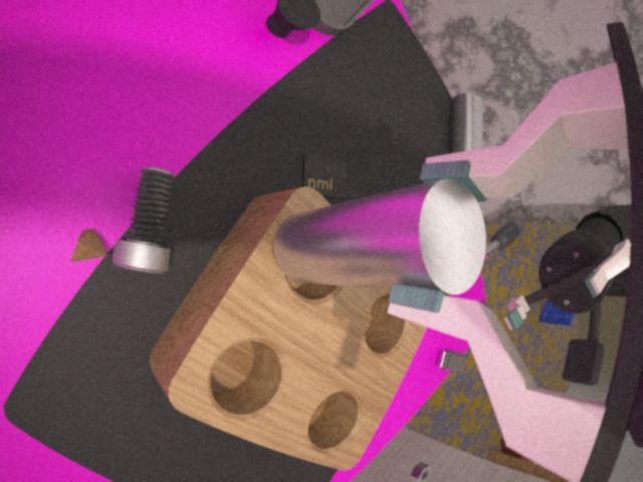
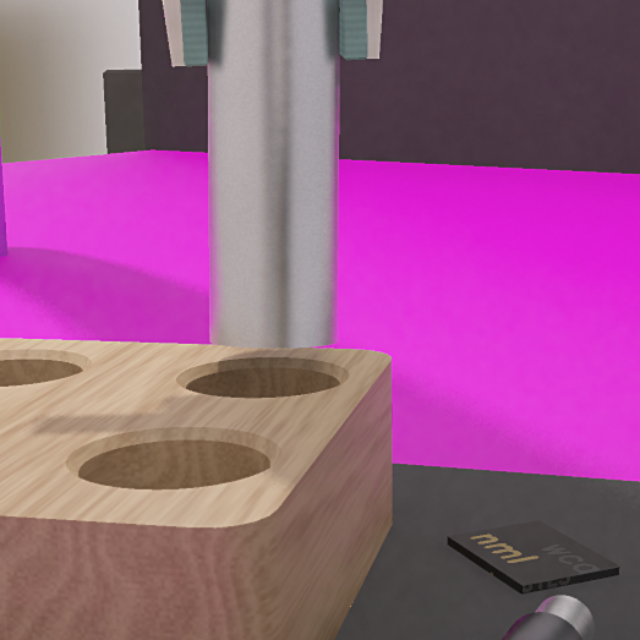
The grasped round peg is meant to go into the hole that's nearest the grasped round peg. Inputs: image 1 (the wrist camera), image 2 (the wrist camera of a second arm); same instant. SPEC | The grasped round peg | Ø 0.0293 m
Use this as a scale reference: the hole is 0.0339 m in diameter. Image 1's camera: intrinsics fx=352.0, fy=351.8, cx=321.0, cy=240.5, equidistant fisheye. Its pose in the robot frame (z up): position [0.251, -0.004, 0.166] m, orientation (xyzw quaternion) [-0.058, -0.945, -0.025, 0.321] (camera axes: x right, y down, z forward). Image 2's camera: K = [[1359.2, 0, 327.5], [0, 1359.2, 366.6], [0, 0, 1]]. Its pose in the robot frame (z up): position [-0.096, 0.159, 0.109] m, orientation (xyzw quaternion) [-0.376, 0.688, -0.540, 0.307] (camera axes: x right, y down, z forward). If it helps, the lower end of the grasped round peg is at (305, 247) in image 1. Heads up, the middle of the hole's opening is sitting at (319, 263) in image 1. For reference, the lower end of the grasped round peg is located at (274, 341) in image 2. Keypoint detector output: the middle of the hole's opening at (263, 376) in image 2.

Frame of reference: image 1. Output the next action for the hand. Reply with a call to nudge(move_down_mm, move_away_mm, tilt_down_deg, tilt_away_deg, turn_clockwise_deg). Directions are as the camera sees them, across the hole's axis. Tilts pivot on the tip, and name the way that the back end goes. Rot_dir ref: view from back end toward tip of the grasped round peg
nudge(6.5, 12.0, 3, 5, 0)
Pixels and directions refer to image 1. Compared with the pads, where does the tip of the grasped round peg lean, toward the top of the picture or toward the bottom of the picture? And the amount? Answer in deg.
3° down
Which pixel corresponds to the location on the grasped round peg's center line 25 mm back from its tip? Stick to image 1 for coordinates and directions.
(340, 244)
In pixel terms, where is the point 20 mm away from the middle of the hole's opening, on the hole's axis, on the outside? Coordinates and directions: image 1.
(349, 266)
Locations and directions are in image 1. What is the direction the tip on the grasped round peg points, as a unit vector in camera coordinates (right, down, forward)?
[-0.54, 0.05, 0.84]
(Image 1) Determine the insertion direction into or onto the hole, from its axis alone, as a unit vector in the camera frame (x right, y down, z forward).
[-0.61, -0.01, 0.79]
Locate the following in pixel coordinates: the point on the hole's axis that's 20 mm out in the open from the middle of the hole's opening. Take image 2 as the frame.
(260, 286)
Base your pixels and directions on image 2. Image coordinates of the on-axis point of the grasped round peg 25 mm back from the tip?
(274, 230)
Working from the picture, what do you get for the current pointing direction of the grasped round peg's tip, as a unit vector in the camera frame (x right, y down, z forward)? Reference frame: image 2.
[0.00, 0.99, 0.13]
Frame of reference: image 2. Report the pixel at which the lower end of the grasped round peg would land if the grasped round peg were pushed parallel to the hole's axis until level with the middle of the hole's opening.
(274, 362)
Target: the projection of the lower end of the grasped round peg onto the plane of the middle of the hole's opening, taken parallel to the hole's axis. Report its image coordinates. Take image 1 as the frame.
(298, 246)
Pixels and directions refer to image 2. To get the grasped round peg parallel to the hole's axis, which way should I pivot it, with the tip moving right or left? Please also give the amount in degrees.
1° right
